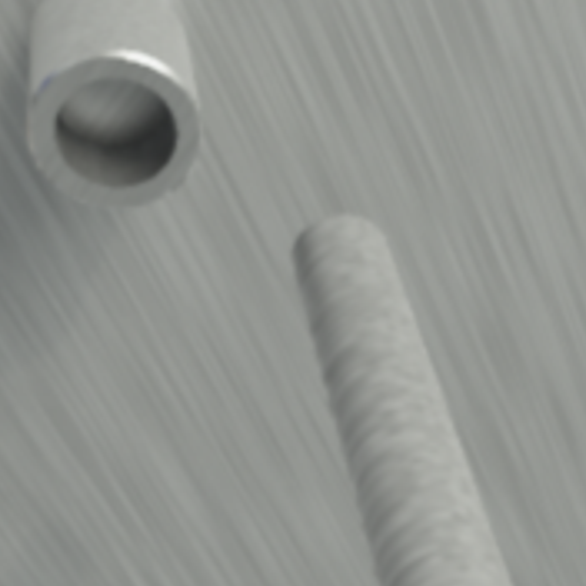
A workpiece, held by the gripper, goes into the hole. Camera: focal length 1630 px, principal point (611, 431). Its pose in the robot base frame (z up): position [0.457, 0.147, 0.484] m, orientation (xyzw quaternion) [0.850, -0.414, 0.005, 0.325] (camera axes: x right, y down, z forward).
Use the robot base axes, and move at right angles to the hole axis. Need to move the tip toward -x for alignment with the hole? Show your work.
Move to the right ≈ -19.4 mm, along [0.72, -0.70, 0.00]
Move further from the camera ≈ -5.7 mm, along [-0.70, -0.72, 0.00]
x: -19.4 × 0.72 + -5.7 × -0.7 = -10.0 mm
Final answer: Yes
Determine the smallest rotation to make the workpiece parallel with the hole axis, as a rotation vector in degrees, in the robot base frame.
[-2, 2, 0]
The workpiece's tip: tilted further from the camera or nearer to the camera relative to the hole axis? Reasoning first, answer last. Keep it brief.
If it were straight, the workpiece would be seen about 29° from end-on
It's seen about 32° from end-on
Its tail end leans 32 - 29 = 3° further from the camera, so its tip points nearer to the camera
Final answer: Nearer
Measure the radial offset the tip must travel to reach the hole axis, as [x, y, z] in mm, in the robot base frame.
[-9.9, 17.6, 0.0]
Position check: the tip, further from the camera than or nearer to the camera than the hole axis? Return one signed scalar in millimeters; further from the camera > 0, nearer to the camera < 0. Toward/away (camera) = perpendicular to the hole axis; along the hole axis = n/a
5.7
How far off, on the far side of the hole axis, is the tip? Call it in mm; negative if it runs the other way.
5.7
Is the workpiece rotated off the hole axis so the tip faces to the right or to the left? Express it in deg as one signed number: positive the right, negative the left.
0
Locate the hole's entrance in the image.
(116, 133)
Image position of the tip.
(339, 256)
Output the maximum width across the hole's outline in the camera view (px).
124 px
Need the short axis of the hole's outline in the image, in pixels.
109 px
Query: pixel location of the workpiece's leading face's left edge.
(291, 265)
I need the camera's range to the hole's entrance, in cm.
18.4 cm
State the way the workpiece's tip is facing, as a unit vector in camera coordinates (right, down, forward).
[-0.29, -0.59, 0.76]
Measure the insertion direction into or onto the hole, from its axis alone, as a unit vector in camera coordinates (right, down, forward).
[-0.28, -0.55, 0.79]
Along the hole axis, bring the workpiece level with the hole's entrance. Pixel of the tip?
(306, 152)
